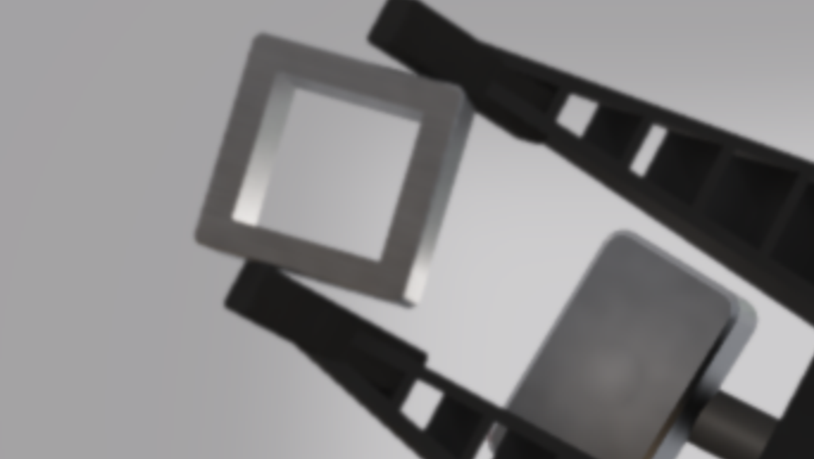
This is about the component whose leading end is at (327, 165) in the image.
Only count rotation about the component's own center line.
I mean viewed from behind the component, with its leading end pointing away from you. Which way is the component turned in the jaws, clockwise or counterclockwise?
Clockwise
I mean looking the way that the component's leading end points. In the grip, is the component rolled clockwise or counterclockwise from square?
Clockwise
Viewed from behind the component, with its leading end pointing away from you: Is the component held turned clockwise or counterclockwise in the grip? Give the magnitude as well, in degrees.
11° clockwise
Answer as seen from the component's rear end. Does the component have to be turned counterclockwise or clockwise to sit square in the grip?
Counterclockwise
